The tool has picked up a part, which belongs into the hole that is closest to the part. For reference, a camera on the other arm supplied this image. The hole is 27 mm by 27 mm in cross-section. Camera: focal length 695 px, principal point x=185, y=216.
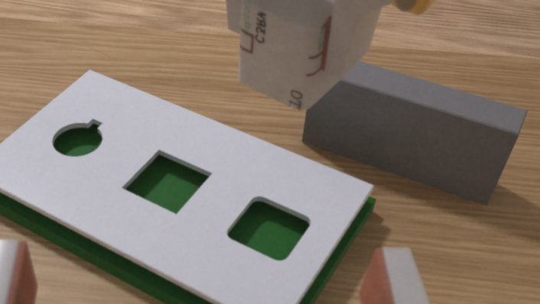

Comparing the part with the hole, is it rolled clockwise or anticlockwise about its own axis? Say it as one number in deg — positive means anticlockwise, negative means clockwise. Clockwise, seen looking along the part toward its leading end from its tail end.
-6
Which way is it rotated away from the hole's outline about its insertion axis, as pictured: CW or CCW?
CW
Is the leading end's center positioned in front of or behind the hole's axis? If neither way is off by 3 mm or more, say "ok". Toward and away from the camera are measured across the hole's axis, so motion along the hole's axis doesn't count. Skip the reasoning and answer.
In front
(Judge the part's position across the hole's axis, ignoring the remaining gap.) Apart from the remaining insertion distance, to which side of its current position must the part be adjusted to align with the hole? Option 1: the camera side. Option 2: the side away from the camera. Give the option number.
2
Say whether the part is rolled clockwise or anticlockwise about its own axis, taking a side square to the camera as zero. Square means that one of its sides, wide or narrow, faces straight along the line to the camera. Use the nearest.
Clockwise
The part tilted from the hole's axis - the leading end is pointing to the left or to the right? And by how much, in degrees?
0 degrees
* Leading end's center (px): x=291, y=77
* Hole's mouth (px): x=269, y=227
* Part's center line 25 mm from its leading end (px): x=300, y=5
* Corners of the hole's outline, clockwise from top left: x=256, y=193, x=314, y=219, x=283, y=263, x=223, y=235
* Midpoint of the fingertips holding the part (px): x=296, y=39
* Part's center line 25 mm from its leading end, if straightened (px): x=300, y=5
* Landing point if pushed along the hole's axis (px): x=272, y=239
